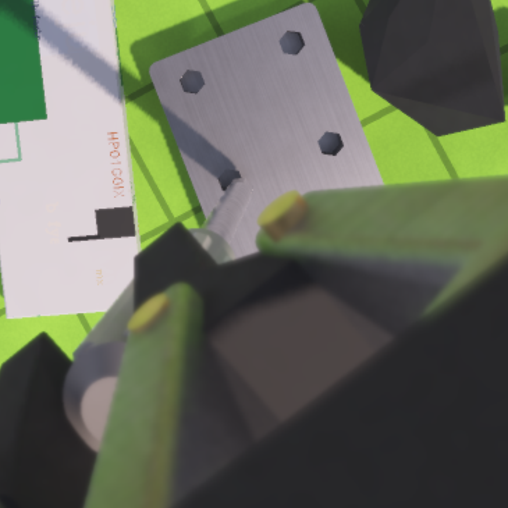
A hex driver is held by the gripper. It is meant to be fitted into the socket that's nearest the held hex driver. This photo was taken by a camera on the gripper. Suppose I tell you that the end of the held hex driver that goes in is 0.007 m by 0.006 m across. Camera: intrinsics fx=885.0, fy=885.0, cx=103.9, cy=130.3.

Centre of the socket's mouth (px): x=230, y=180
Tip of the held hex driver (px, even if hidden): x=241, y=188
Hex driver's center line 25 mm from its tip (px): x=232, y=204
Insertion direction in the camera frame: [0.12, -0.08, 0.99]
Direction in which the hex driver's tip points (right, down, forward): [0.24, -0.10, 0.97]
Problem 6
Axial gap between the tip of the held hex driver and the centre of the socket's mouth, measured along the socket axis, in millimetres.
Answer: Can't tell exactly from nearly end-on: probably 0 to 13 mm. A side view would settle it.
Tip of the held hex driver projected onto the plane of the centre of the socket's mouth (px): x=240, y=185
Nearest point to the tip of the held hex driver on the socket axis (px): x=231, y=183
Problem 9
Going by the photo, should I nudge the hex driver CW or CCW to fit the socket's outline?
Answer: Nudge it 19° CW.
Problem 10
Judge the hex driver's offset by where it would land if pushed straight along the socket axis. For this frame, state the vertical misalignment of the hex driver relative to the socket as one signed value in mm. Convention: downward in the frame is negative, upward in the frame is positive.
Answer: -1.3 mm
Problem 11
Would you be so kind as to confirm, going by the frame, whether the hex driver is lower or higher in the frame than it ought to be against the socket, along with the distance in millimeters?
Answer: Lower, 1.3 mm
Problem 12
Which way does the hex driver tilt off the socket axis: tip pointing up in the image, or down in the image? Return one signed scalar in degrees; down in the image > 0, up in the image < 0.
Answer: -1
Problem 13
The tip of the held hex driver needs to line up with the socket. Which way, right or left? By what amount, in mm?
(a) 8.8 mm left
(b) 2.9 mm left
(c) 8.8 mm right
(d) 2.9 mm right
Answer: b
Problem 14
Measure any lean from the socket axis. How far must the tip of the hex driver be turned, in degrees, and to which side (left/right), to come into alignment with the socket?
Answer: 7 degrees, left
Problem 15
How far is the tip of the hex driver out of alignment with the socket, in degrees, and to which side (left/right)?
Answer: 7 degrees, right
